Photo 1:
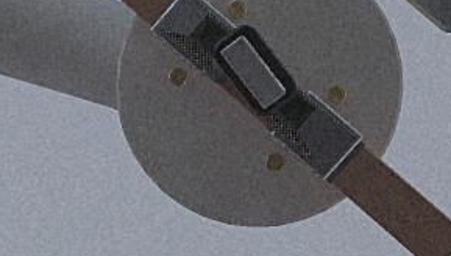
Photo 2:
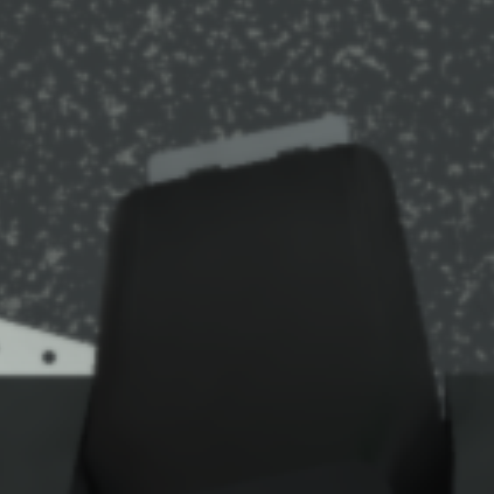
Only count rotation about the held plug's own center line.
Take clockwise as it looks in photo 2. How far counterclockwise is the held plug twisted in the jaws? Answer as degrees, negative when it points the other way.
11
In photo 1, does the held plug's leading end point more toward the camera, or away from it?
Toward
